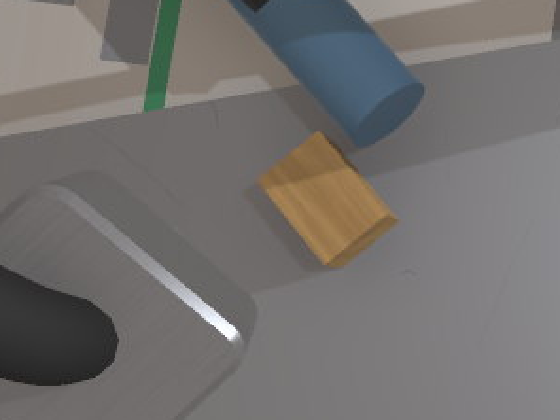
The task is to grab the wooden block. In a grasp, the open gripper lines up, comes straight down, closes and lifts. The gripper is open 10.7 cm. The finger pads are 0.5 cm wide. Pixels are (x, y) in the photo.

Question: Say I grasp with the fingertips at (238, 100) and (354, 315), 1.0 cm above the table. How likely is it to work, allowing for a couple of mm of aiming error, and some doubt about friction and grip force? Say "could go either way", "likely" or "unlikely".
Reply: could go either way
